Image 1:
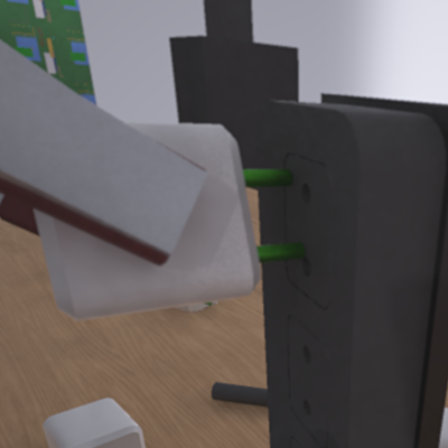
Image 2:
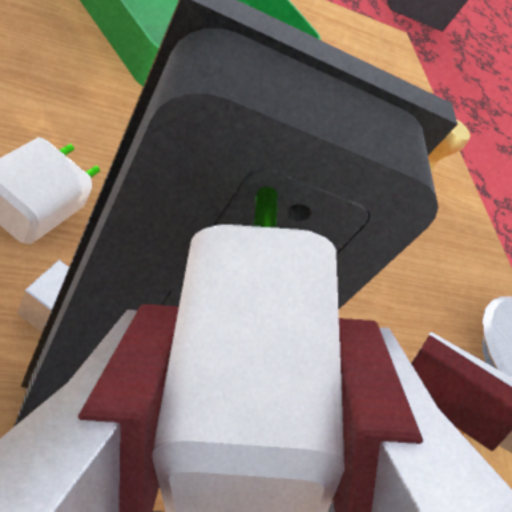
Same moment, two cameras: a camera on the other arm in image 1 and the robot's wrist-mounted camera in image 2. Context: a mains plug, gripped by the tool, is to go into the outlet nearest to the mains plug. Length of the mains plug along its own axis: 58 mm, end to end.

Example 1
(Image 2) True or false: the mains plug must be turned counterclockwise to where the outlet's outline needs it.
False
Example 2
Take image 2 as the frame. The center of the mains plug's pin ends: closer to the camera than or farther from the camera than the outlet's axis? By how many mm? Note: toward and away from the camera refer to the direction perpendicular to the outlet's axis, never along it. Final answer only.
5.3 mm closer
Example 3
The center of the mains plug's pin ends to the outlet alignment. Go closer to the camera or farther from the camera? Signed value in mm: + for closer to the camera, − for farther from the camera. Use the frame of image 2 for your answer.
-5.3
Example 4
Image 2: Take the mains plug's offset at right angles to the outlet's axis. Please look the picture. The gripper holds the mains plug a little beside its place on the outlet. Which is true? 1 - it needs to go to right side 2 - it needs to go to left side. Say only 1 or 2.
1
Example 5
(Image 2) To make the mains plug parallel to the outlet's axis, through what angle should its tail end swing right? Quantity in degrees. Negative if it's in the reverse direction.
0
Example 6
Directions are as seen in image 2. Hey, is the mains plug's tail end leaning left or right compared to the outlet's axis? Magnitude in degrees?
0 deg
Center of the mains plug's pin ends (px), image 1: (296, 214)
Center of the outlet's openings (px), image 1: (306, 231)
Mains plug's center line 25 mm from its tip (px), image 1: (200, 220)
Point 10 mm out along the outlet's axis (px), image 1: (269, 234)
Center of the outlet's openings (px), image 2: (278, 237)
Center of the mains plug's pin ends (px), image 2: (265, 222)
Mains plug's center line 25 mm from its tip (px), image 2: (258, 322)
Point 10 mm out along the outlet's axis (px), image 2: (277, 273)
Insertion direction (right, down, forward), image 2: [0.05, -0.71, 0.70]
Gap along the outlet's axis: 0.4 mm
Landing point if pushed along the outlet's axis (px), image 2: (265, 221)
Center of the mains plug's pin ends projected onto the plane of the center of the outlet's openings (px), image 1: (298, 214)
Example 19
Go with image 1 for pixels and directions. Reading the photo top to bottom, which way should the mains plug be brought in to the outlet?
Toward the bottom
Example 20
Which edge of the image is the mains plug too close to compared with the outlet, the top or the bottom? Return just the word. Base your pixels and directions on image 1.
top
